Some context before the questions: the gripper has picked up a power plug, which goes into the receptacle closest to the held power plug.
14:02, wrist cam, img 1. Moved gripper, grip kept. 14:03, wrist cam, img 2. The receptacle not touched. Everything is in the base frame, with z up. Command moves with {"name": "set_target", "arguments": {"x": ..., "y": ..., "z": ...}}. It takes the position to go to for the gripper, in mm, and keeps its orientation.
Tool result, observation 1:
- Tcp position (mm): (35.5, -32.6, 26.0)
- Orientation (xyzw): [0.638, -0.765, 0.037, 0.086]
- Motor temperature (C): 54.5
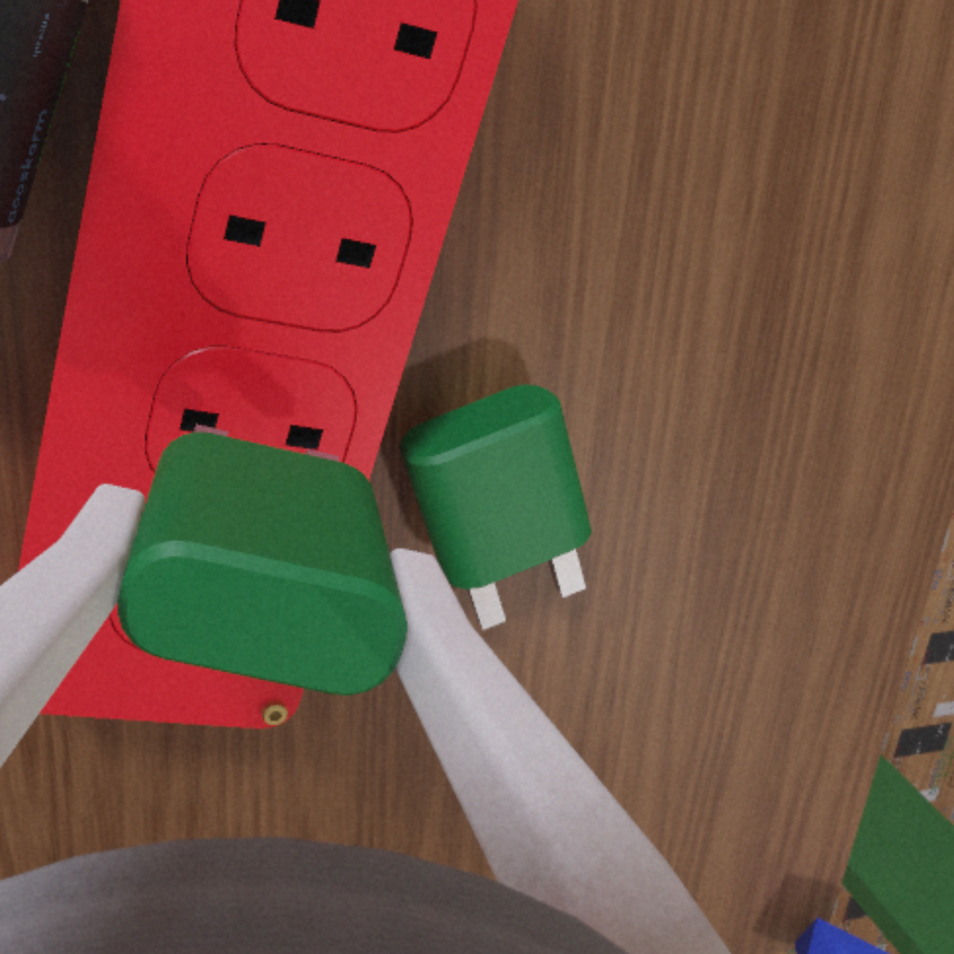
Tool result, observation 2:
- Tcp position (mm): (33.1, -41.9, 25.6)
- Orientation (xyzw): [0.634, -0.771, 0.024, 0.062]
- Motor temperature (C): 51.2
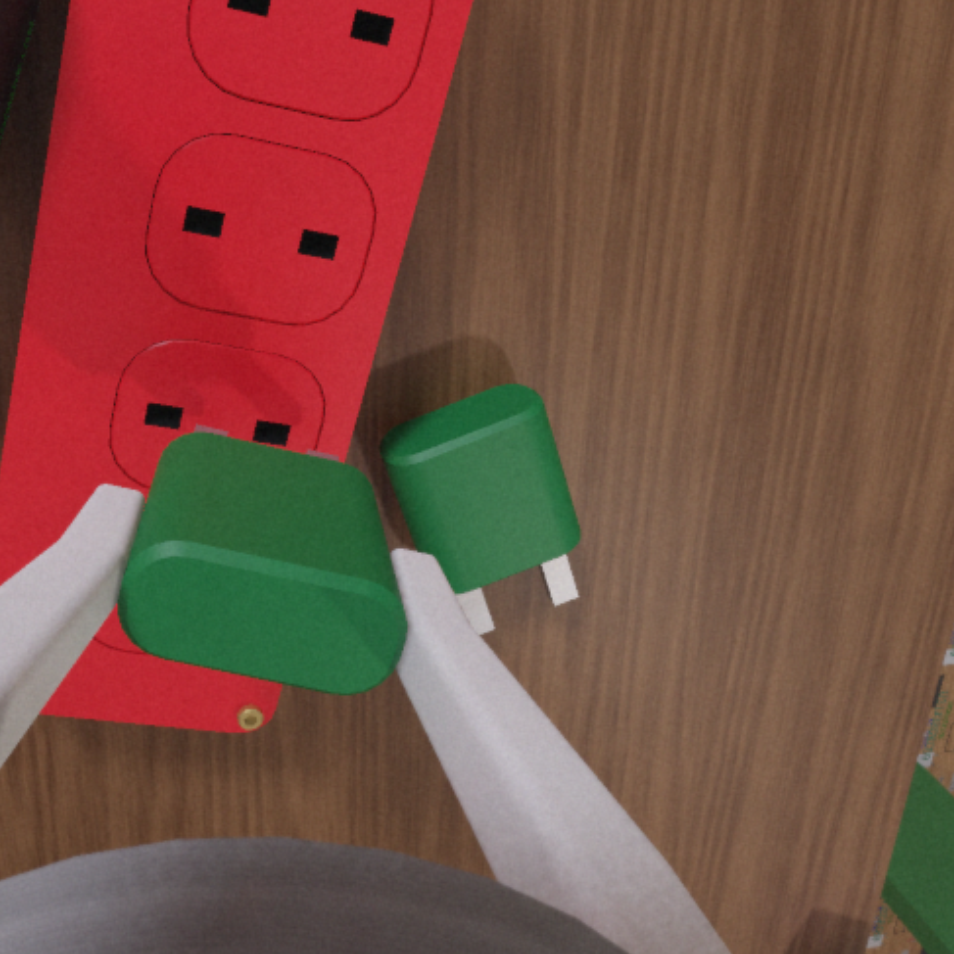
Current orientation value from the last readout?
[0.634, -0.771, 0.024, 0.062]
